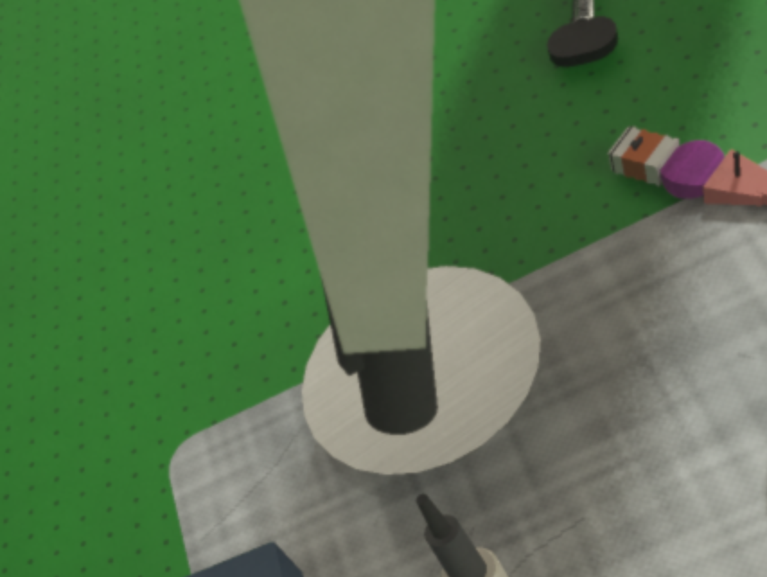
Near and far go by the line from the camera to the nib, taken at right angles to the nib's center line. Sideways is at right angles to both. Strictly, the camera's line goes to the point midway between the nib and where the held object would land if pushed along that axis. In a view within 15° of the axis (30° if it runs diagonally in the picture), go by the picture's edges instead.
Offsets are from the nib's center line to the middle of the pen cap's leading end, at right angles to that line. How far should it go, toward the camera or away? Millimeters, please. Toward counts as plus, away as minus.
-5 mm
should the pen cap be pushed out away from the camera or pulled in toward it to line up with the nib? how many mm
pushed out away from the camera, 5 mm
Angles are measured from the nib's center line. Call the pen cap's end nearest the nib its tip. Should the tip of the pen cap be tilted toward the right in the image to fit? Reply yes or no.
yes
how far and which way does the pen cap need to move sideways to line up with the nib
4 mm left
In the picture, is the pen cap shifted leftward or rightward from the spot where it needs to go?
It's shifted rightward.
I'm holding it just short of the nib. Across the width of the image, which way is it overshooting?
To the right.
